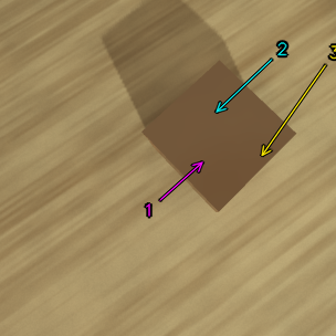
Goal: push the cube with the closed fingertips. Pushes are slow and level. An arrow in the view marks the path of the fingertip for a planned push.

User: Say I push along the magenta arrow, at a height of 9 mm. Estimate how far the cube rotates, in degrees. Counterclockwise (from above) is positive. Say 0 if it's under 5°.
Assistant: 0
